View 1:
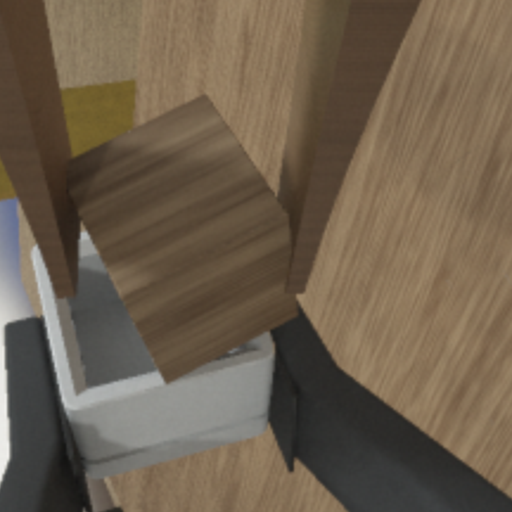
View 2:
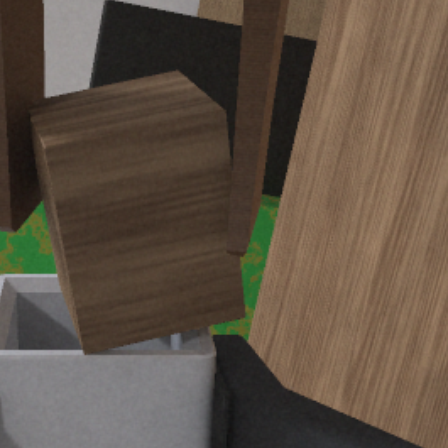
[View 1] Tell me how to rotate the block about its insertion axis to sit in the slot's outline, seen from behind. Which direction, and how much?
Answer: Clockwise, 10 degrees
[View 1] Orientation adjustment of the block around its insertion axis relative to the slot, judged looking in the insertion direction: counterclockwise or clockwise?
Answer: clockwise
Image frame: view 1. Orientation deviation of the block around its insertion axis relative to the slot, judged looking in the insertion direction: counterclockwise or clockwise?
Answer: counterclockwise
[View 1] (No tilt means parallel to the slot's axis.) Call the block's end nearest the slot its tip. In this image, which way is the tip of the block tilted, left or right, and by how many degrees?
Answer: Right, 8 degrees
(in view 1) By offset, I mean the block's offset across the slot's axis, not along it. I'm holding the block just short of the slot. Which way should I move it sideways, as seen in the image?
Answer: Left.
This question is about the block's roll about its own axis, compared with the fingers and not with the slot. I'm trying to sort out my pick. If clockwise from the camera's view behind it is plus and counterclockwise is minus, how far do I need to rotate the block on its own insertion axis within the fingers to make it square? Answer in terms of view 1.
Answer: 25°
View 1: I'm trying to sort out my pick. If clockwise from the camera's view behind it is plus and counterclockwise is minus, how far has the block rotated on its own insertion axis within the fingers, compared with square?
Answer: -25°
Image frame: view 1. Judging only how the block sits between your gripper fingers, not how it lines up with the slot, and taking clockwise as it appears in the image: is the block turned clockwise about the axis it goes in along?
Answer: No
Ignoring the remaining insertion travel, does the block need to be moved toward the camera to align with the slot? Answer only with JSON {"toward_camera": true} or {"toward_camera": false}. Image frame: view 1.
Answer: {"toward_camera": false}
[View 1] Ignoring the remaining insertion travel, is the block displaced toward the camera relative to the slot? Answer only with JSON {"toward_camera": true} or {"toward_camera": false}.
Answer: {"toward_camera": true}
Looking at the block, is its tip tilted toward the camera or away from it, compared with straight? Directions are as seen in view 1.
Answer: away
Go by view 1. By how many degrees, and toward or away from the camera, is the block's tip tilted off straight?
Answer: 7 degrees, away from the camera.
